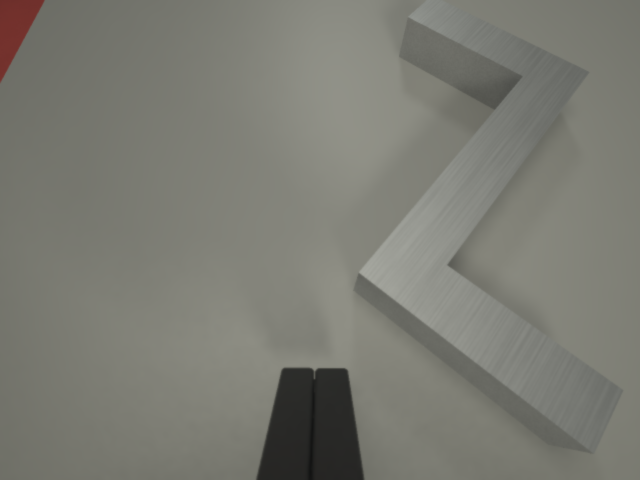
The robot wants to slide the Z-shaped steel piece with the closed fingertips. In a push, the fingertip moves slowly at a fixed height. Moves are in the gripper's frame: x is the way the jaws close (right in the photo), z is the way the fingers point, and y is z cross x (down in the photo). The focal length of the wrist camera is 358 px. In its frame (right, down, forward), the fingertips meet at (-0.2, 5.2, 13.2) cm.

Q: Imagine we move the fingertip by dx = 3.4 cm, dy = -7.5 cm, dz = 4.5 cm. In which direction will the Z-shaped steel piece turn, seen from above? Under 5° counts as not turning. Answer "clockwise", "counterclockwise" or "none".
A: clockwise

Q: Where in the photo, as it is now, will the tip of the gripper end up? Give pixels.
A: (390, 182)

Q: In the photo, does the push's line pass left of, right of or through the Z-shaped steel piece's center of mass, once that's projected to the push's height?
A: Left of it

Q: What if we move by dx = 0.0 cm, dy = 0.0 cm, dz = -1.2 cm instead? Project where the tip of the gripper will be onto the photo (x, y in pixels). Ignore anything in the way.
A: (313, 400)

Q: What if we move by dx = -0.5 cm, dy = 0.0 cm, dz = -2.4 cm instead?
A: (297, 422)
